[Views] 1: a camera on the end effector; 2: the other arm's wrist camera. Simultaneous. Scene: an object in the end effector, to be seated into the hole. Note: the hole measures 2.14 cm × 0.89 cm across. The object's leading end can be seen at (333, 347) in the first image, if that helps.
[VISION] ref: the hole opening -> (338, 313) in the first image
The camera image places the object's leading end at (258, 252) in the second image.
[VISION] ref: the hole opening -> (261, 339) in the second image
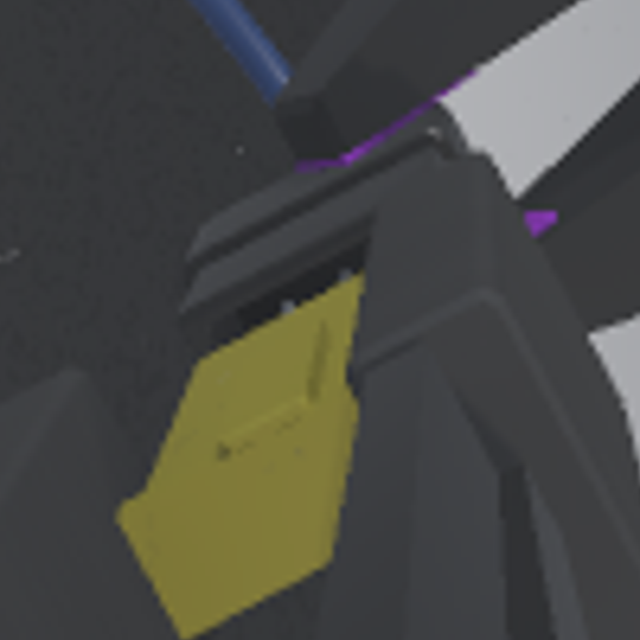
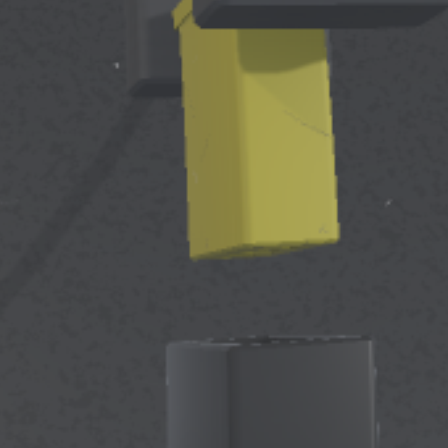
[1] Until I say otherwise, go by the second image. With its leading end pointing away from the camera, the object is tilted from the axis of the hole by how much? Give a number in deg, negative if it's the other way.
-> 0
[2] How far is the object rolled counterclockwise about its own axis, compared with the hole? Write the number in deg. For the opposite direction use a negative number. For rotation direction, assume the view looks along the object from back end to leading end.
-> 0
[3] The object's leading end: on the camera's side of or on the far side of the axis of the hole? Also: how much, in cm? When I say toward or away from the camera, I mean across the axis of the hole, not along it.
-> 0.01 cm to the camera's side
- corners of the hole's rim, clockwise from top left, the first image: (204, 326), (423, 207), (473, 299), (253, 418)
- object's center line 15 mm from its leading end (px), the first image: (317, 426)
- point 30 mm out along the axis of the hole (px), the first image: (308, 471)
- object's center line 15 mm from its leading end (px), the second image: (250, 92)
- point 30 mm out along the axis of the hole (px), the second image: (245, 20)
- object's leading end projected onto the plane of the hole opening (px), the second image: (261, 339)
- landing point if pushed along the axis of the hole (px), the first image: (339, 312)
